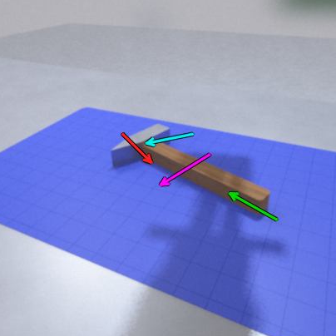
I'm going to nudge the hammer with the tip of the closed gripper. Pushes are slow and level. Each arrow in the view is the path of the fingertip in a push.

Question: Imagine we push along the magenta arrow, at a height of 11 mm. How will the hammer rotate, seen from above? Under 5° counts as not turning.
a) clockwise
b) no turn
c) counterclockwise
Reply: a
